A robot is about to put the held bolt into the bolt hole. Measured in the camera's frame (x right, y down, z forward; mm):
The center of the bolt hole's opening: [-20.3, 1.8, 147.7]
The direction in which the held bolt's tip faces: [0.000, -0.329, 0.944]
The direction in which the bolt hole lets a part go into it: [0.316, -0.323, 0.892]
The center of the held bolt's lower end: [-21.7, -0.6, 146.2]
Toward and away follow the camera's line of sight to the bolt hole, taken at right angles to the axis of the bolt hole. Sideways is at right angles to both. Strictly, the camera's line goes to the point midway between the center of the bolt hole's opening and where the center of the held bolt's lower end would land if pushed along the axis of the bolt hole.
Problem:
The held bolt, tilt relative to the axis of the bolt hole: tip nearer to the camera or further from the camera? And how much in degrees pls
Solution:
further, 15.1 degrees
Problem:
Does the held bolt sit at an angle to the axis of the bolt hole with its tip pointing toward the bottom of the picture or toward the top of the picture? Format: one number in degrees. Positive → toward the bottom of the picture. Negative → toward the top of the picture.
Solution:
-10.8
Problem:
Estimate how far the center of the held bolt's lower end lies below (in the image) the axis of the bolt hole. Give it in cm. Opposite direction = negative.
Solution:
-0.3
